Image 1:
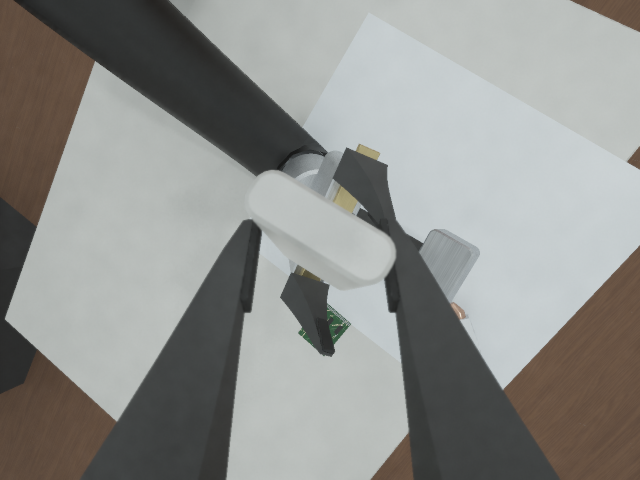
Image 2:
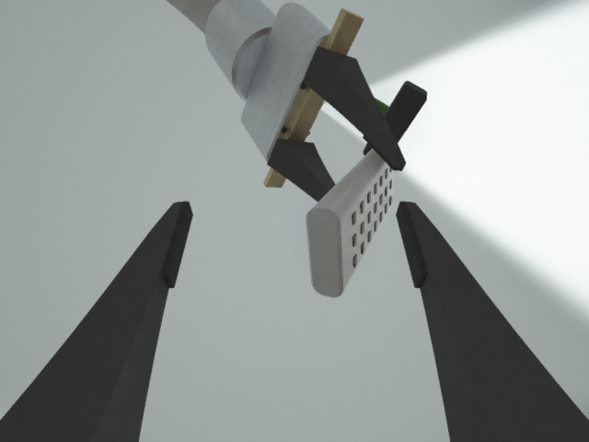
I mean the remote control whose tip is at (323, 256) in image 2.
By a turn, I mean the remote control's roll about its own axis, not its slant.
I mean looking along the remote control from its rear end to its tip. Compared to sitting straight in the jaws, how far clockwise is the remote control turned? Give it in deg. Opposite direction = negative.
32
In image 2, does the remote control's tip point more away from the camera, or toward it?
Toward
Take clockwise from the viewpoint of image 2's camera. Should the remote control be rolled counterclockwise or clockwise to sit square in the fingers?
Clockwise
